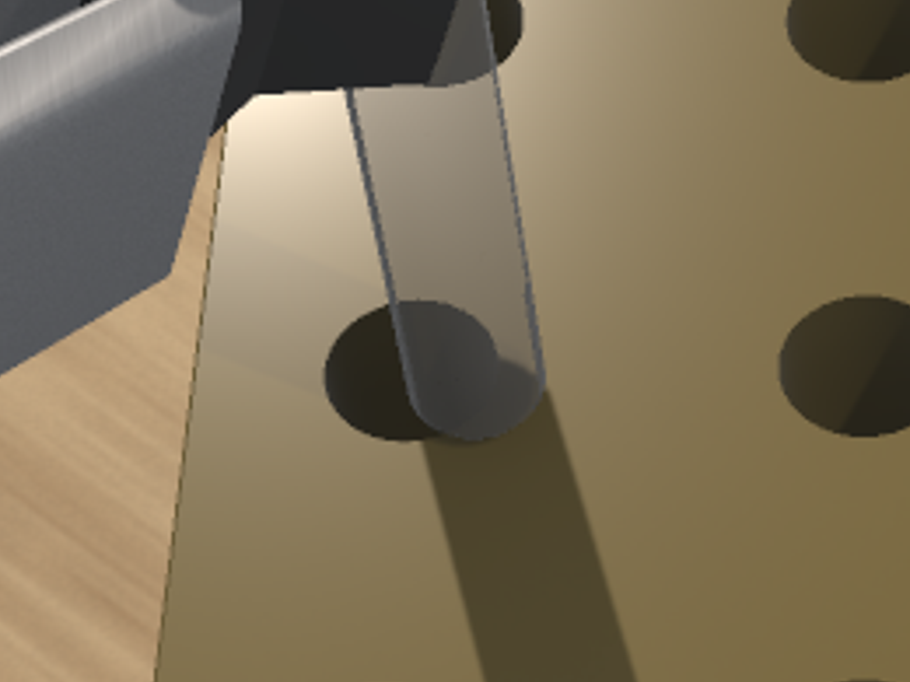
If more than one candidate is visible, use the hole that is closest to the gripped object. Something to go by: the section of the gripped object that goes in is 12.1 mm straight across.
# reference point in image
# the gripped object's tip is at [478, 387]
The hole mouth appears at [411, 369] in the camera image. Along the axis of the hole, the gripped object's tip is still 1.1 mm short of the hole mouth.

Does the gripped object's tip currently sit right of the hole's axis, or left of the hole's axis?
right
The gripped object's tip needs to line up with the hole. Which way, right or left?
left
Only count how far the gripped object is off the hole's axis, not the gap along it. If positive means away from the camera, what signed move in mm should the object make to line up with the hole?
+4.1 mm
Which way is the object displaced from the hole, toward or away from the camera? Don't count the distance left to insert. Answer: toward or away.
toward
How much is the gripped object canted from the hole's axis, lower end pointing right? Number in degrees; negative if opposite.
0
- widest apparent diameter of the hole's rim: 176 px
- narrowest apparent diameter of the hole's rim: 139 px
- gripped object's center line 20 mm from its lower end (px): [452, 249]
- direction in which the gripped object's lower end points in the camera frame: [0.01, 0.57, 0.82]
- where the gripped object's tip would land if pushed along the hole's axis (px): [479, 395]
